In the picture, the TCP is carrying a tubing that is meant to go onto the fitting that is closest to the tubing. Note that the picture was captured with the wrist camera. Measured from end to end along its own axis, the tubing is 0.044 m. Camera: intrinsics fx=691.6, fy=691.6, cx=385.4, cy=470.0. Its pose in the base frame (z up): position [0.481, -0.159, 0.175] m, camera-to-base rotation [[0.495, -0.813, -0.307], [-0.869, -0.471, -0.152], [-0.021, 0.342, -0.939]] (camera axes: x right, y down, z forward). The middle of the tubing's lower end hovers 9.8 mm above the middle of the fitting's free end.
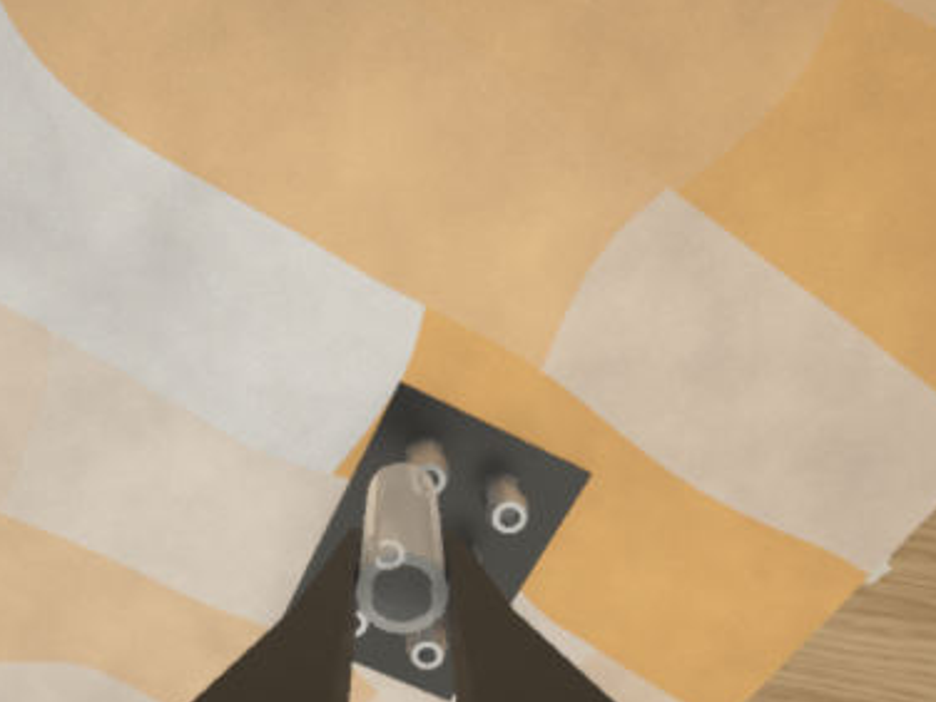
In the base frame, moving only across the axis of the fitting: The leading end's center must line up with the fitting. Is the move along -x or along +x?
+x

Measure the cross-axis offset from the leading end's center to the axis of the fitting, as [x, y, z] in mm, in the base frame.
[2.9, -5.6, 0.0]

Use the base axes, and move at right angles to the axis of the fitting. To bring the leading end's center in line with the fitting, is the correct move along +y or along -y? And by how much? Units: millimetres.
-y, 5.6 mm

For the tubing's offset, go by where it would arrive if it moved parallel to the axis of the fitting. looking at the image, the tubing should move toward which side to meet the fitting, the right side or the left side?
the right side

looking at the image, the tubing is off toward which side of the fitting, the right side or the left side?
the left side

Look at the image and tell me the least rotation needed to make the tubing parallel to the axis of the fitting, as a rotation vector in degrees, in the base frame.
[0, 0, 0]

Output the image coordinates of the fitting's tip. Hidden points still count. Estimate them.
(428, 480)

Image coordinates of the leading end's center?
(402, 494)

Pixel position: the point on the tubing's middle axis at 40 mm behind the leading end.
(402, 582)

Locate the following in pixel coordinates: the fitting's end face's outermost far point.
(429, 496)

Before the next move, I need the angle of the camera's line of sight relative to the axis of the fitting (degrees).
20.9°

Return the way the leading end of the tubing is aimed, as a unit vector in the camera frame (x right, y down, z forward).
[0.02, -0.34, 0.94]

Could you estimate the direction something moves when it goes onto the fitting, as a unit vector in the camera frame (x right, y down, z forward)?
[0.02, -0.34, 0.94]

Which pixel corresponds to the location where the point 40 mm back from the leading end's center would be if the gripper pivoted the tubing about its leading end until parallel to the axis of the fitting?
(402, 582)

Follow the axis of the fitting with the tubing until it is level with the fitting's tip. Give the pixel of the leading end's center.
(401, 479)
